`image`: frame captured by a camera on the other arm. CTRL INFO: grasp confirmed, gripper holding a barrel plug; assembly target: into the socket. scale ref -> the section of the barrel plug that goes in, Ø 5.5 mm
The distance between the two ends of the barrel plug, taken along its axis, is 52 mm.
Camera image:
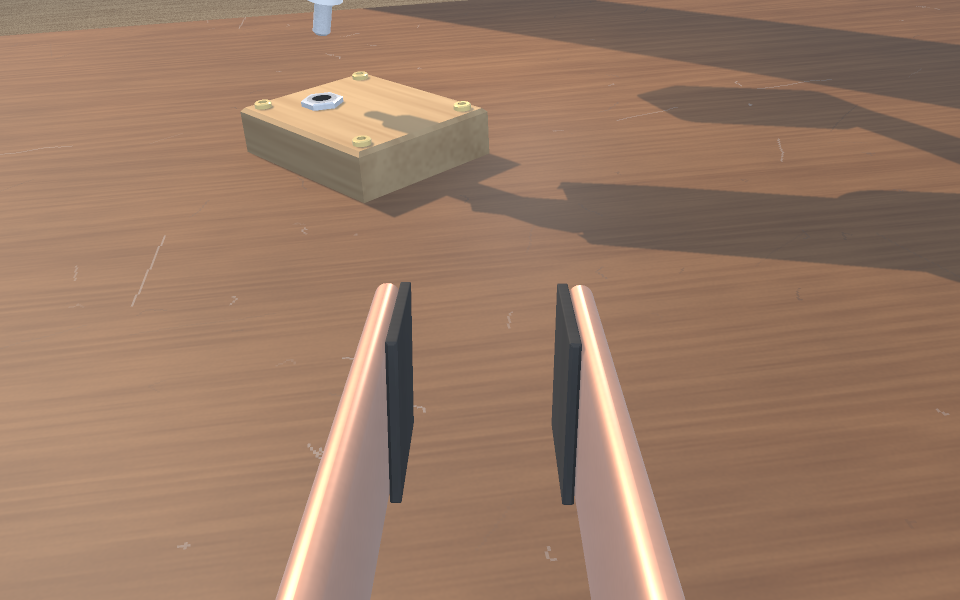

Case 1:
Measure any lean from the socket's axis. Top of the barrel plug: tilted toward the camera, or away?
Toward
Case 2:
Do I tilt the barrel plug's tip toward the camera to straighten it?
Yes.
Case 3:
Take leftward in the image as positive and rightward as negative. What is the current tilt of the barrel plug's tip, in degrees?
11°
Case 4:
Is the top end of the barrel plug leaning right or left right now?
Right
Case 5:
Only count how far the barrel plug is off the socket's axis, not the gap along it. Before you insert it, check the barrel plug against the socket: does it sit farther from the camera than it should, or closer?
Farther
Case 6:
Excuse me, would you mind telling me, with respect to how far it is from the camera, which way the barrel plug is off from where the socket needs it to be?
Too far from the camera
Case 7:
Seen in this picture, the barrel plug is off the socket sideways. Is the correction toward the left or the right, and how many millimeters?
Toward the left, 2 mm
